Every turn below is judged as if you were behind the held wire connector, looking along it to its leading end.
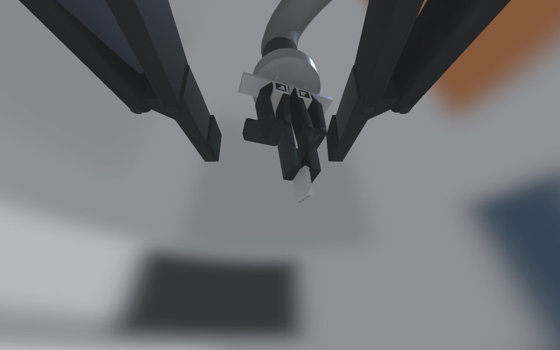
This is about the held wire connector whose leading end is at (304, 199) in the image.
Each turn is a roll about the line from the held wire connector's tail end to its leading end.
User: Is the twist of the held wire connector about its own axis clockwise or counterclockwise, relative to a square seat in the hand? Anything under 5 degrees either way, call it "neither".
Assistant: Counterclockwise

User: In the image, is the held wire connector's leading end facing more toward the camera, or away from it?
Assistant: Toward
